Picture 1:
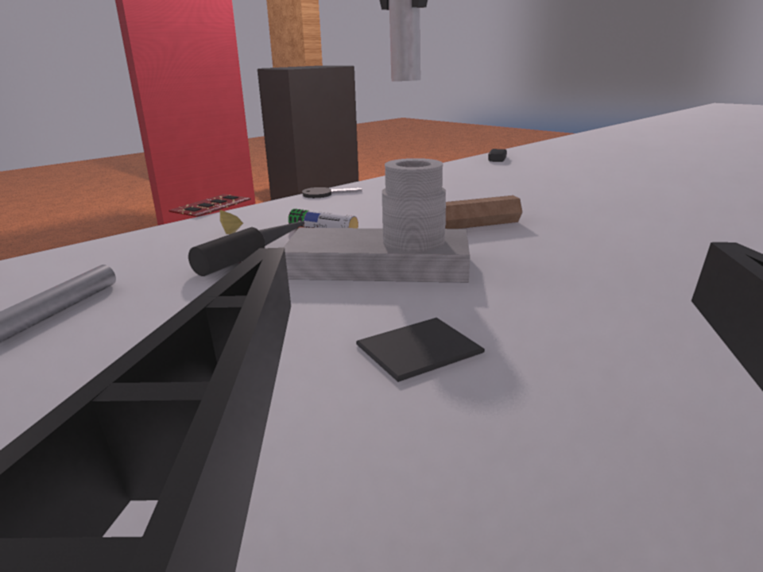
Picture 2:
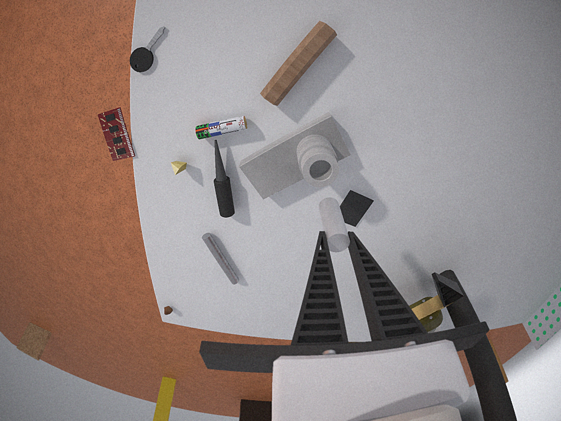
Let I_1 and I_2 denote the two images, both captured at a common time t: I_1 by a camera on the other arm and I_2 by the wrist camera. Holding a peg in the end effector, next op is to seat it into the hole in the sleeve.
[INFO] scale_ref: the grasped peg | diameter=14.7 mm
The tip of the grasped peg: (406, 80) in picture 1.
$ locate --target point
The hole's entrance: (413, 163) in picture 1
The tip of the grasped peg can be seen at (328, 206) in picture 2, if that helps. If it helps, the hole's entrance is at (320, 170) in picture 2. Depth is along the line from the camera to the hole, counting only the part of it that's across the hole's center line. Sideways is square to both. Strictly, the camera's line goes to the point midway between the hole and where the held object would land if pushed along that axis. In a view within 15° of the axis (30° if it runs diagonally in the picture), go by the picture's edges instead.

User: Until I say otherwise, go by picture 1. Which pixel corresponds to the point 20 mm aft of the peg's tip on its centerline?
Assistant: (405, 36)
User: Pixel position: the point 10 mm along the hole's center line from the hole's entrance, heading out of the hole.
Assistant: (413, 144)
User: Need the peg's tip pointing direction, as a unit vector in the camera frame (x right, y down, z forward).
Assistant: [0.04, 0.92, 0.38]
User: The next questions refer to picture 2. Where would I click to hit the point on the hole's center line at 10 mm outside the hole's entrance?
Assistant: (322, 176)
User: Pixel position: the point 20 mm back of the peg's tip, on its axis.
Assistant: (333, 223)
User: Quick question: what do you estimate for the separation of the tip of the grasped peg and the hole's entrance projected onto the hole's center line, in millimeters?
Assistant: 43
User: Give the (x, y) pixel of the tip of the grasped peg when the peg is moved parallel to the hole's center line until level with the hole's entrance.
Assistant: (320, 178)
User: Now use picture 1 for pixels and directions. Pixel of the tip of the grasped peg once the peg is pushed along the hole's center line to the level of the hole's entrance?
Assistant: (406, 166)
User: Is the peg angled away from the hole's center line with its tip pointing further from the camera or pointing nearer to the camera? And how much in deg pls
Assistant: 1 degree nearer
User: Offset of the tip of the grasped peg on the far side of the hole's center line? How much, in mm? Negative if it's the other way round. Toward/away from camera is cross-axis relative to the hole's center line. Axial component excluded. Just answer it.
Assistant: -6
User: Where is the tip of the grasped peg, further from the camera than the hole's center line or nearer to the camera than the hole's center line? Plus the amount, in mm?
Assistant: 6 mm nearer
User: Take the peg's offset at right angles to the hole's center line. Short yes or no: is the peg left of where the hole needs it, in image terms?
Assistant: Yes
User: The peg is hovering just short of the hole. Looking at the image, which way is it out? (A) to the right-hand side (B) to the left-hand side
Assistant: B
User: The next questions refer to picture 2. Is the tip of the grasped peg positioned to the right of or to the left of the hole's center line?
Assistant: left
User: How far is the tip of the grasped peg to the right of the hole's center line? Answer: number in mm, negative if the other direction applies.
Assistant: -2
